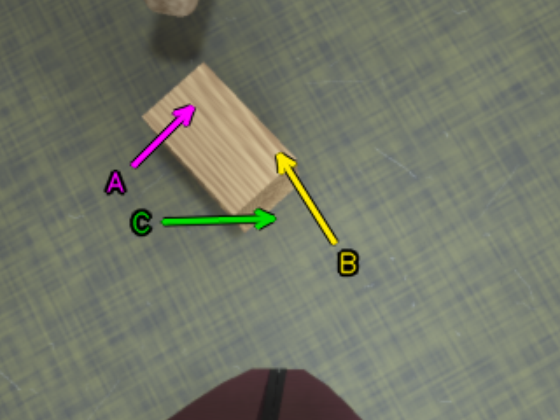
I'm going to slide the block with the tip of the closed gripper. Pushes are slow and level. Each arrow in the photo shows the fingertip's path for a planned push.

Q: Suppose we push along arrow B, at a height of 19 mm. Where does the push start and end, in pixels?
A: From (334, 242) to (279, 156)

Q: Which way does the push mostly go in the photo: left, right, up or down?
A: up

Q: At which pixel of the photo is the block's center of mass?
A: (225, 152)

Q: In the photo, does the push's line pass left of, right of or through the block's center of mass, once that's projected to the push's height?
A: Right of it

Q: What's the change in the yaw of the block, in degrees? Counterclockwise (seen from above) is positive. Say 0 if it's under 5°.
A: 14
